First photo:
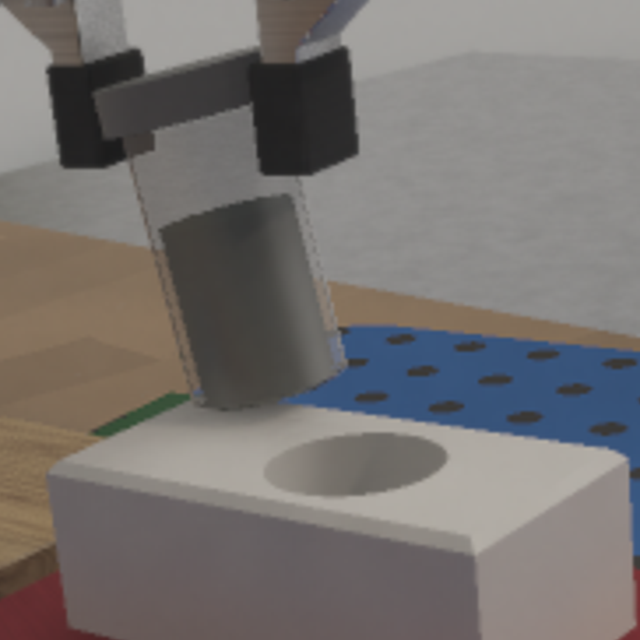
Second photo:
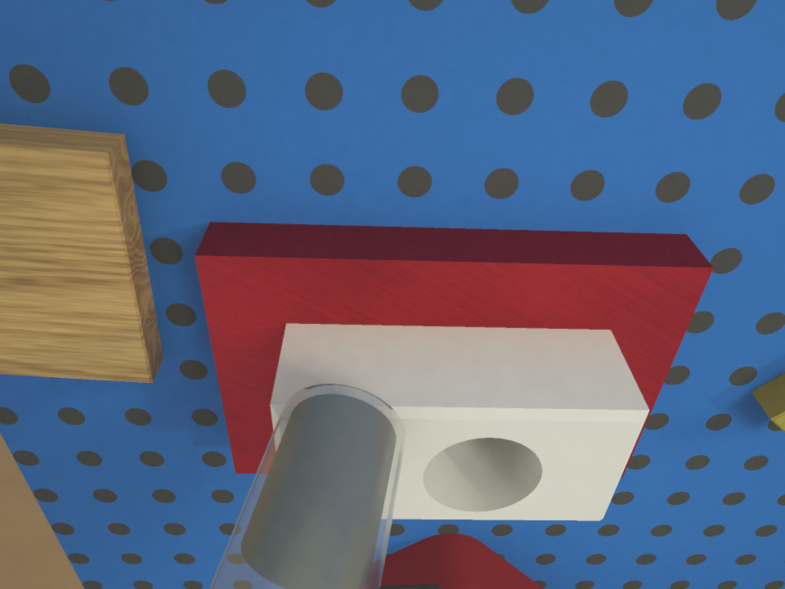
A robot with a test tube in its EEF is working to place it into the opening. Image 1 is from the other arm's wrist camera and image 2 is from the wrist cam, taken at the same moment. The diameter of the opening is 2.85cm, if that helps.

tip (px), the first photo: (270, 388)
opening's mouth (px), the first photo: (355, 463)
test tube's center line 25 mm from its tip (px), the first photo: (234, 246)
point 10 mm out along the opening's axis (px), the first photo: (349, 402)
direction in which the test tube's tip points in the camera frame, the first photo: [0.26, 0.94, 0.24]
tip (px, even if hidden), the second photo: (344, 425)
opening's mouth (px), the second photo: (482, 476)
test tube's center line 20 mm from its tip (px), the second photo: (320, 507)
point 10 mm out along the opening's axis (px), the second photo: (488, 514)
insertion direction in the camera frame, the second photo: [-0.02, -0.60, 0.80]
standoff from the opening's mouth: 0.23 cm
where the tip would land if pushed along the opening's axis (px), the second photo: (344, 417)
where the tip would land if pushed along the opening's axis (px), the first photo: (271, 400)

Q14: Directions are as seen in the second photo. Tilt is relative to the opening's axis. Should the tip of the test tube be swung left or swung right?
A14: It should be swung left.

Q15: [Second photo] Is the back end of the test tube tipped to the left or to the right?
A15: left

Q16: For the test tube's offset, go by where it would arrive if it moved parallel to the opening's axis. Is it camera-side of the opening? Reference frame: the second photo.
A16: Yes.

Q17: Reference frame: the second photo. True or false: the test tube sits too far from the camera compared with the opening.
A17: False
